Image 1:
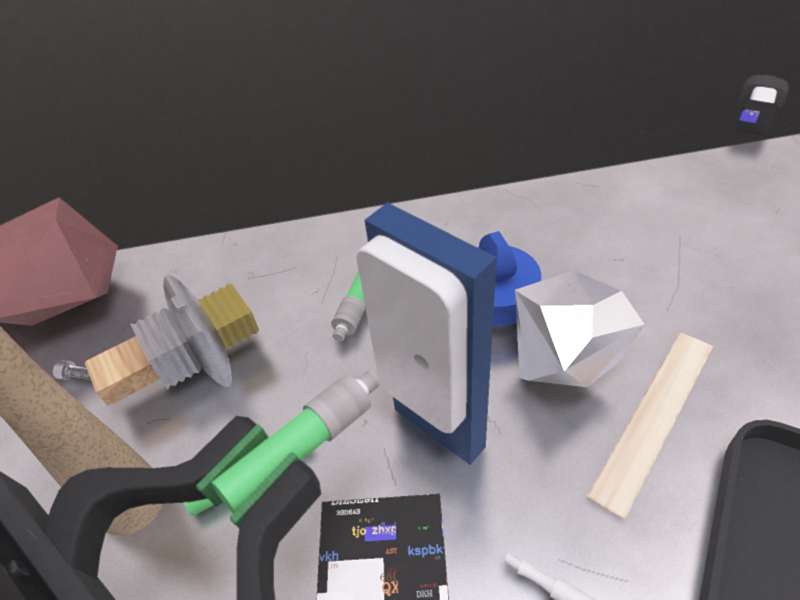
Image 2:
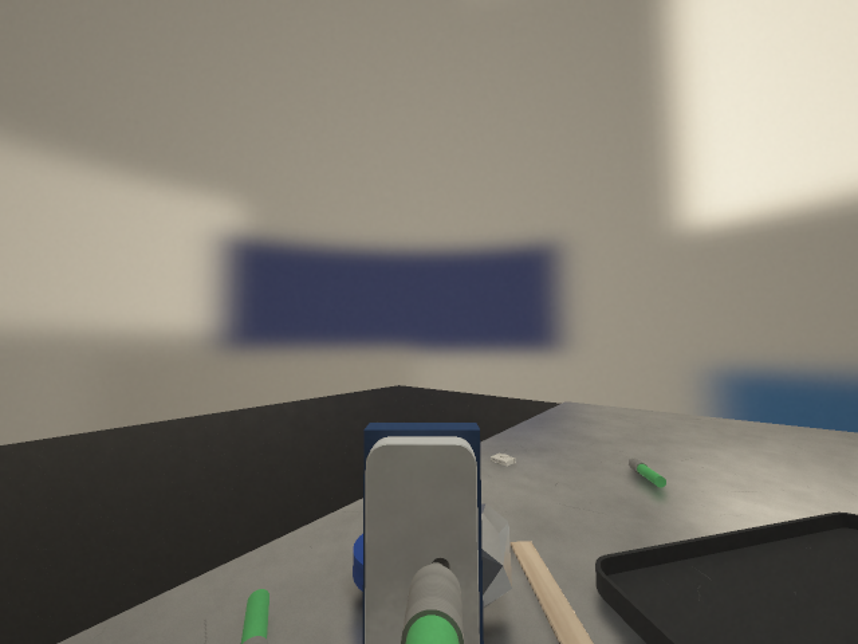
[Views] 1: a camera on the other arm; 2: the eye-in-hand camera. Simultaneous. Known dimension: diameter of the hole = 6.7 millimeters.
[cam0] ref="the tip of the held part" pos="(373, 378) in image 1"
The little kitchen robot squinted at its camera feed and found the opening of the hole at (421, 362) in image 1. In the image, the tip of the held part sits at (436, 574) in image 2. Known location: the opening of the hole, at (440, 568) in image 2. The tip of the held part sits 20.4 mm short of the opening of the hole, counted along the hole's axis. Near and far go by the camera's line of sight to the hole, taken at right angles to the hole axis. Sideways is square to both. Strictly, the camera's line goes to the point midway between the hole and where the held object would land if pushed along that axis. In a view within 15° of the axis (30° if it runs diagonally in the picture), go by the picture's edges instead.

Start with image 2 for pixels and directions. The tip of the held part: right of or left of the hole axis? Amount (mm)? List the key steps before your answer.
Leading end at (436, 574), hole at (440, 568)
Gap along the axis ≈ 20.4 mm
Pushed straight in, it lands at (435, 530)
Its miss has a component of 3.8 px left
Scale that way ≈ 3.0 px/mm
Offset = 3.8 / 3.0 = 1.3 mm
Answer: Left, 1.3 mm
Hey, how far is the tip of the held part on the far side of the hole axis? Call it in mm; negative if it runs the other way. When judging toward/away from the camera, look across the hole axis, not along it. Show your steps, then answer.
Image 2: leading end at (436, 574), hole at (440, 568)
Image 1: leading end at (373, 378), hole at (421, 362)
Let g be the gap along the axis, d the offset away from image 2's camera, and s the offset to the right in image 2
s ≈ -1.2 mm
In image 2 it looks 1.3 mm out along the axis: 0.56 g + 0.83 d + 0.01 s = 1.3
In image 1 it looks 14.1 mm out along the axis: 0.91 g + 0.38 d - 0.2 s = 14.1
Solving: g = 20.3 mm, d = -12.1 mm
Answer: -12.1
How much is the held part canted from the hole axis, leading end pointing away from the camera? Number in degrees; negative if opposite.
5
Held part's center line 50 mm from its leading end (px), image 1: (236, 488)
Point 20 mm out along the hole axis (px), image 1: (381, 401)
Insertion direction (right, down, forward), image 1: [0.66, -0.59, 0.47]
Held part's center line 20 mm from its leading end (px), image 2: (432, 635)
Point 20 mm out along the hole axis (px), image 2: (441, 620)
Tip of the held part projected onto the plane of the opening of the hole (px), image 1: (416, 337)
